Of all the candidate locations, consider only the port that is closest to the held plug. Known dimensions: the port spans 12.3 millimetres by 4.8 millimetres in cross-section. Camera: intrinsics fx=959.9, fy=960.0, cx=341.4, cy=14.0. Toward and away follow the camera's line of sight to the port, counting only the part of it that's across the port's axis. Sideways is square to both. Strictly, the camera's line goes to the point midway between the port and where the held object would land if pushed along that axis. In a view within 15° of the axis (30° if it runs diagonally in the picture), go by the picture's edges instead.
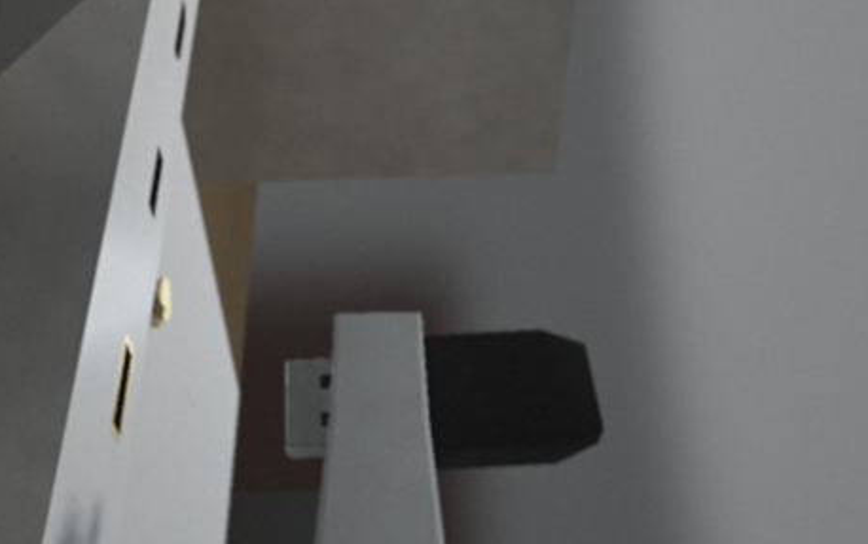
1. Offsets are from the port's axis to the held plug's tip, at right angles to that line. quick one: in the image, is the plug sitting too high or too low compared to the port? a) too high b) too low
b
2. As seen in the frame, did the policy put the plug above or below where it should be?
Below
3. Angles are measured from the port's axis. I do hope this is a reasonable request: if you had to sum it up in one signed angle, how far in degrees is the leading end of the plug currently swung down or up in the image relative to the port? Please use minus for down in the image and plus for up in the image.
-2°
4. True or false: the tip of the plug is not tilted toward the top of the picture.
True
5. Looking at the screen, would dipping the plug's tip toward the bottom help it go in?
No
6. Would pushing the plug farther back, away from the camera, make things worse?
No
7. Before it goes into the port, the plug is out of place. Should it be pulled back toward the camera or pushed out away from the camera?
Pushed out
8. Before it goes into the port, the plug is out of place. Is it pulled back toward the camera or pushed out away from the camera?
Pulled back
